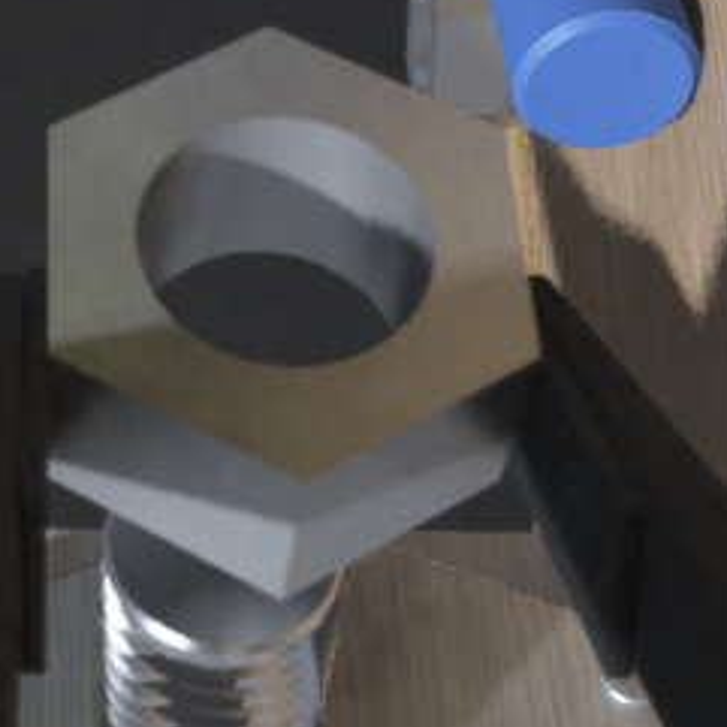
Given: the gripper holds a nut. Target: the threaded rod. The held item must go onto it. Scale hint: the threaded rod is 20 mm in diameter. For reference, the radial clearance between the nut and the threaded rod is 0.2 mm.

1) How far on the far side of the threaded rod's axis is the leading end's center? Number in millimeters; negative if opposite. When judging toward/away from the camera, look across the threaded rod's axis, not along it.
2.7

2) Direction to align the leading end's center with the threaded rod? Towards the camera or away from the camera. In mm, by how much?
Towards, 2.7 mm

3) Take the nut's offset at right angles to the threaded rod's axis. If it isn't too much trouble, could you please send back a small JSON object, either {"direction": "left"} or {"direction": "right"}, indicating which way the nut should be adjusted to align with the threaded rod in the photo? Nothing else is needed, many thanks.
{"direction": "left"}

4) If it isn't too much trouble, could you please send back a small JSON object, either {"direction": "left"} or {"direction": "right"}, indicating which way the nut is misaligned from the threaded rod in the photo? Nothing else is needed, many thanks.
{"direction": "right"}

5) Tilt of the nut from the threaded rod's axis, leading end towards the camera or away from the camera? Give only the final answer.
Away

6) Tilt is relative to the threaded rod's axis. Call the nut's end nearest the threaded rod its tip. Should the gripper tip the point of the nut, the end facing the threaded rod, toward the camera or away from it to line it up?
Toward the camera

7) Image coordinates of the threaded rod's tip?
(223, 543)

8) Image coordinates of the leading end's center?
(265, 366)

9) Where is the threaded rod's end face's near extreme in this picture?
(212, 645)

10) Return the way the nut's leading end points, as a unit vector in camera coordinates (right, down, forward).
[0.01, 0.64, 0.77]

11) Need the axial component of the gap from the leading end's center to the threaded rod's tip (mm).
19.8 mm

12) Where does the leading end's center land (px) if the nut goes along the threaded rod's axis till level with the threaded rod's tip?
(248, 516)

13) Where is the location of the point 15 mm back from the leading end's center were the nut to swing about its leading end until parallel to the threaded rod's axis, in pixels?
(280, 235)

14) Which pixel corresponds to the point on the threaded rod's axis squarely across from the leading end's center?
(239, 393)
